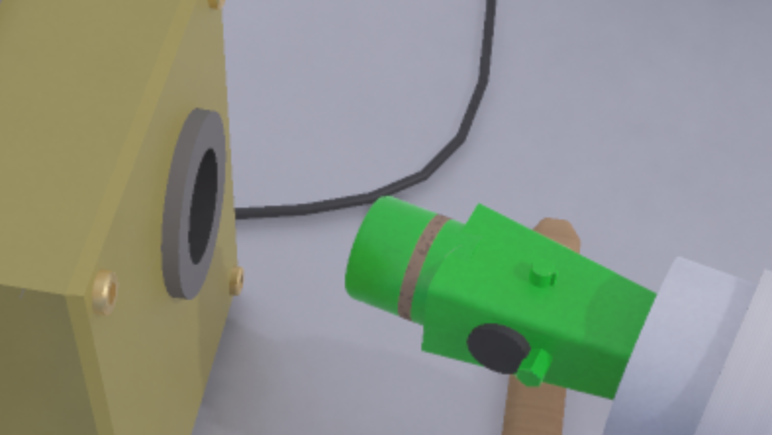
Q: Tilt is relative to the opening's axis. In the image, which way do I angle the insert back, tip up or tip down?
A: Tip down
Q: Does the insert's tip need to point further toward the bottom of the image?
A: Yes
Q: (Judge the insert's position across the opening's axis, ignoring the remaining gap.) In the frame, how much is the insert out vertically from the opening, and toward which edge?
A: 1.8 mm, toward the bottom edge
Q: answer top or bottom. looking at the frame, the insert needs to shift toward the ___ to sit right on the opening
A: top
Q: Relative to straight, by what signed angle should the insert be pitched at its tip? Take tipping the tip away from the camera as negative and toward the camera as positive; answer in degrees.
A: +10.9°
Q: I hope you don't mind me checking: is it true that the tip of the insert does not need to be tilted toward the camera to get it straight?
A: No
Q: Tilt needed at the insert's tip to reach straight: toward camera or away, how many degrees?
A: Toward, 10.9°
